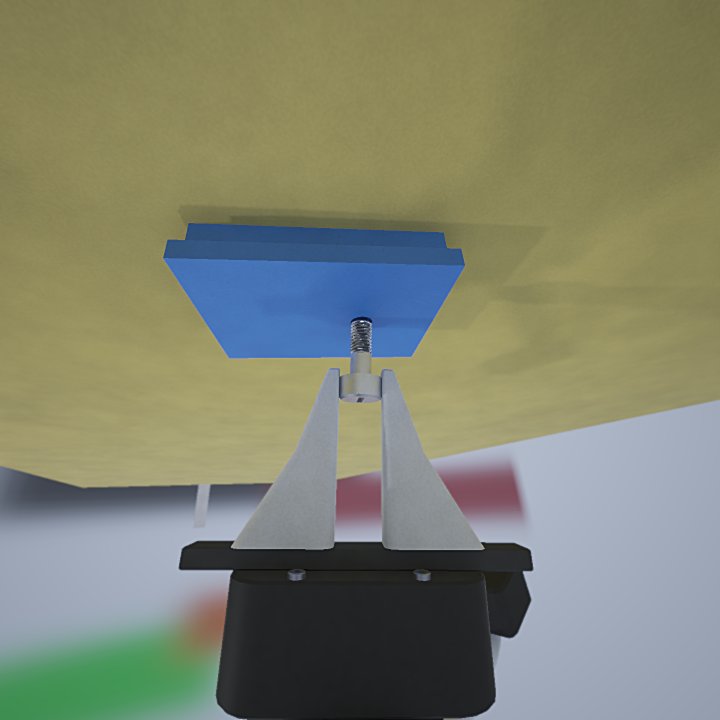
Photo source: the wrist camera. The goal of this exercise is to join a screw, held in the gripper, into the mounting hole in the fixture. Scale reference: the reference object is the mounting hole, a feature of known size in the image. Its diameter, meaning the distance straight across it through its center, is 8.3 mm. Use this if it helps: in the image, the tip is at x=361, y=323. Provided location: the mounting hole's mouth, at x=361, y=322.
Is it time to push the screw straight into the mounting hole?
Not yet. Swing the screw's rear end 4 degrees to the right and 7 degrees toward the viewer, pivoting on its tip. Then guide it straight in.

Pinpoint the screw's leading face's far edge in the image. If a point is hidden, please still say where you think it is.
x=361, y=327

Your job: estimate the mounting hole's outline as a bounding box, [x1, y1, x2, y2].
[350, 316, 372, 327]

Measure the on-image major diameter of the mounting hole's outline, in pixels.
22 px

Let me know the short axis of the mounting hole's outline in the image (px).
11 px

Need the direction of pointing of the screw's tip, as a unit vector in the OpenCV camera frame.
[0.01, -0.96, 0.29]

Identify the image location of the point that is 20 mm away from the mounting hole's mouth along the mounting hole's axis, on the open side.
x=364, y=371

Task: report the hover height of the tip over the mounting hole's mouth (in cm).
0.06 cm

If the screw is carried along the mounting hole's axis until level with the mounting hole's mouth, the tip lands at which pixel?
x=361, y=322

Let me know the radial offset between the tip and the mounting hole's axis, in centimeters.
0.01 cm
